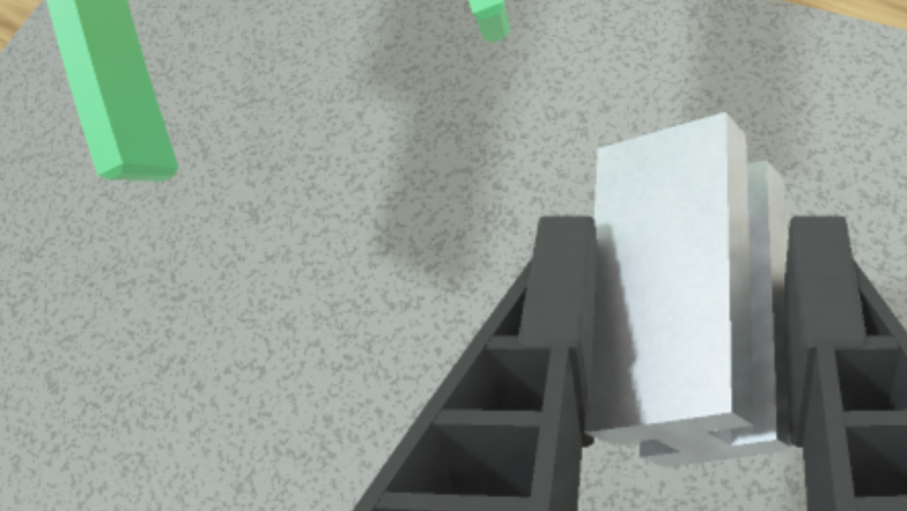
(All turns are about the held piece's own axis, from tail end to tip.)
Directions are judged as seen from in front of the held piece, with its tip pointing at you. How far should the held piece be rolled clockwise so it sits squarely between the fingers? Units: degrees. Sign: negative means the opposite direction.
-27.2
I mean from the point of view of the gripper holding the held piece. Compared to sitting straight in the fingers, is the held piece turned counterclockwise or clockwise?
counterclockwise
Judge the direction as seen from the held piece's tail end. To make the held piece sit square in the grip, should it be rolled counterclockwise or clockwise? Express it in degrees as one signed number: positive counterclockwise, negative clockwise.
-27.2
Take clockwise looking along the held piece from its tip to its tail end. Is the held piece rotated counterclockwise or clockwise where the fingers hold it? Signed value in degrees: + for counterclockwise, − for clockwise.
-27.2
